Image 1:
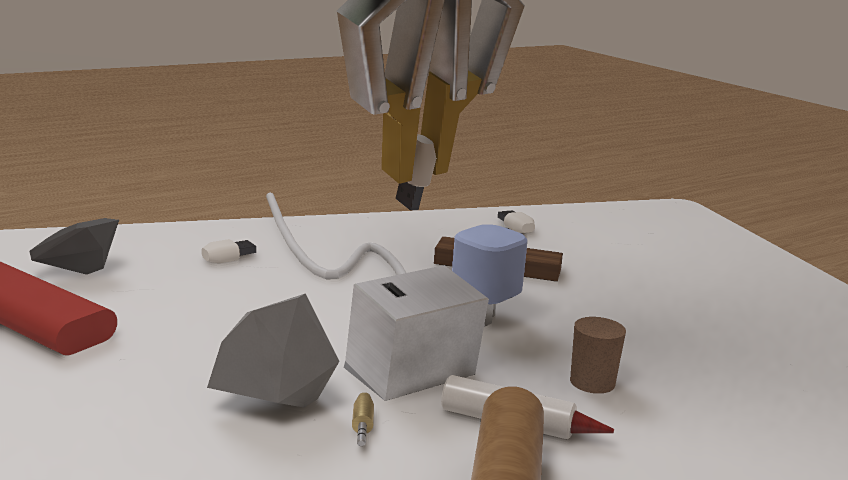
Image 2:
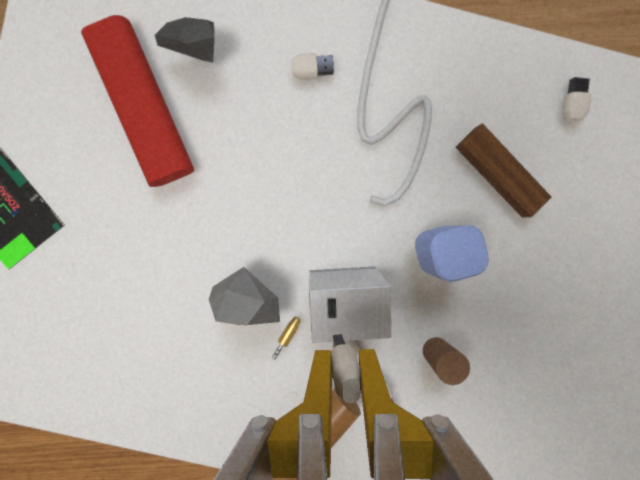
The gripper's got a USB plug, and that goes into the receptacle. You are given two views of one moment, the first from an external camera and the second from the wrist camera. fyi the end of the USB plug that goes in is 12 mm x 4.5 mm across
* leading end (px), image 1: (406, 204)
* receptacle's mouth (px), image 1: (394, 289)
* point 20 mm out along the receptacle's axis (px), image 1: (399, 250)
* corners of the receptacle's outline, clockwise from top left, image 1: (381, 284), (391, 282), (406, 295), (396, 297)
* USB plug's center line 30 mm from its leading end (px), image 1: (422, 139)
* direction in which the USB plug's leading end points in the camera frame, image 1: [-0.22, 0.88, 0.41]
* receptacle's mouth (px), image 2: (332, 308)
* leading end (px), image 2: (337, 345)
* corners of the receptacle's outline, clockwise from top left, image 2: (327, 298), (335, 298), (336, 317), (328, 318)
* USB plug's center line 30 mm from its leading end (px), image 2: (351, 390)
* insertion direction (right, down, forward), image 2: [-0.02, -0.15, 0.99]
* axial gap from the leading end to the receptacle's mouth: 42 mm
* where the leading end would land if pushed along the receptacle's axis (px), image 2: (332, 310)
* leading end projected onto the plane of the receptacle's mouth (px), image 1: (395, 291)
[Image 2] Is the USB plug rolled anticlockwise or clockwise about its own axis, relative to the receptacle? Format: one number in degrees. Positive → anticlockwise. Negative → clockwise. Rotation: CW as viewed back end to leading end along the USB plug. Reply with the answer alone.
0
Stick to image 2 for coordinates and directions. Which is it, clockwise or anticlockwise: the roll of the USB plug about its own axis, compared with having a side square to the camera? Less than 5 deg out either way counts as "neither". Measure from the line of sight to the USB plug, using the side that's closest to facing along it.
clockwise
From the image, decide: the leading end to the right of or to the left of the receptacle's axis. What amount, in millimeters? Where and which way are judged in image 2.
0 mm
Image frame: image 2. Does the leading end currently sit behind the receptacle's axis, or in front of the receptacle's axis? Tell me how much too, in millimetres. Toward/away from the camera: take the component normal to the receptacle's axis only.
behind, 1 mm
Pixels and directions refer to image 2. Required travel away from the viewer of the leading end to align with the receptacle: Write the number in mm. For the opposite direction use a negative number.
-1
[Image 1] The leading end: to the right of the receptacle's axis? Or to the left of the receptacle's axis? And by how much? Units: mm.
right, 1 mm
